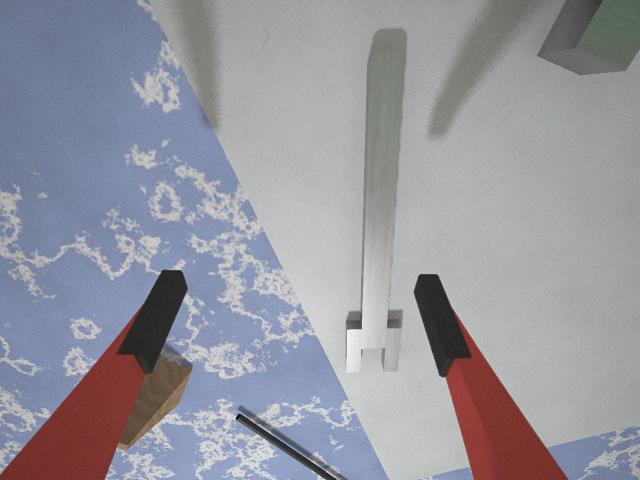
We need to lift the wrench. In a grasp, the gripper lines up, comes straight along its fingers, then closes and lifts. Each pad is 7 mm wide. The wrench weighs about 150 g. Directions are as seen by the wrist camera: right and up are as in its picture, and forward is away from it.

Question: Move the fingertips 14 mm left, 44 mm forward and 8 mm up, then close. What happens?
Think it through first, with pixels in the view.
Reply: Open fingertips: [195, 252] and [360, 255]
Their height above the table: 5 mm
Way in: a finger hits the wrench at [363, 266].
Answer: A finger hits the wrench on the way in.
